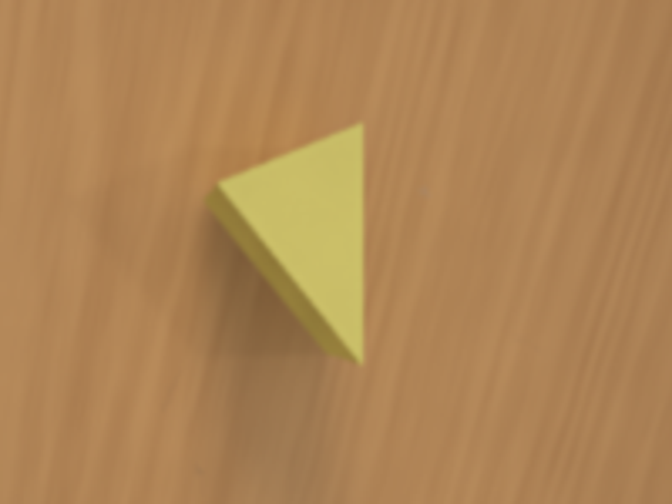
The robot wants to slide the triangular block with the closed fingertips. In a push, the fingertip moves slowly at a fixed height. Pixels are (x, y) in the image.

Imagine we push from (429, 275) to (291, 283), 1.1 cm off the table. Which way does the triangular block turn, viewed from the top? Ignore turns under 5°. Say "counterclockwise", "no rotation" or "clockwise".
clockwise

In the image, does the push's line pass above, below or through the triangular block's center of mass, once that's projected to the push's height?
Below it

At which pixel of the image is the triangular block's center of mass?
(298, 232)
